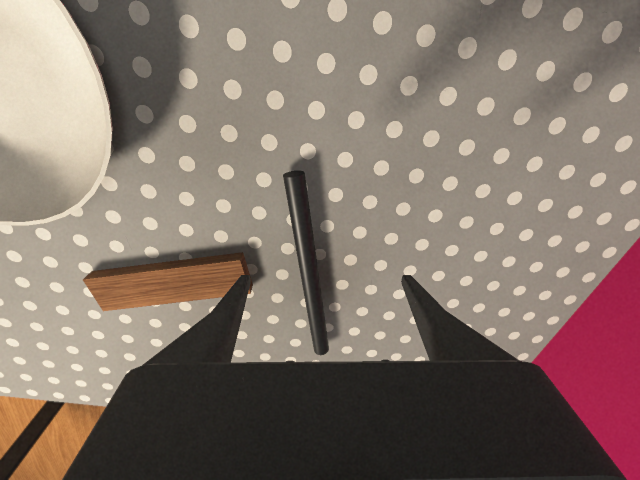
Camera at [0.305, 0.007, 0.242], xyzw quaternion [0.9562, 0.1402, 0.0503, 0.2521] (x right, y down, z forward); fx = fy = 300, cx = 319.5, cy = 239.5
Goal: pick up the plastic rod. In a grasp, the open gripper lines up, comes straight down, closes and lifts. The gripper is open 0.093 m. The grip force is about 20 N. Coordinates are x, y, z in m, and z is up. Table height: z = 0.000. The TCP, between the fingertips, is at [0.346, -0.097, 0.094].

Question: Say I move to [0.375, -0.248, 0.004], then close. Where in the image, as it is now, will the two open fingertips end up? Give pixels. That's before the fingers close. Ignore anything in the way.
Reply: [265, 338] and [348, 338]

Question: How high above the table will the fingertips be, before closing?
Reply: 0.004 m

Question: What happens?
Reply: It's held firmly, and lifts cleanly.

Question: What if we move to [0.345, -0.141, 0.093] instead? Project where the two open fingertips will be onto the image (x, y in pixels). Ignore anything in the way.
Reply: [237, 327] and [373, 326]

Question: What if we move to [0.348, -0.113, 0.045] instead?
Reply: [261, 256] and [380, 256]

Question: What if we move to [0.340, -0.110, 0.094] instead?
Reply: [238, 292] and [385, 292]

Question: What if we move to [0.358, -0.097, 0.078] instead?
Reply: [273, 268] and [412, 268]
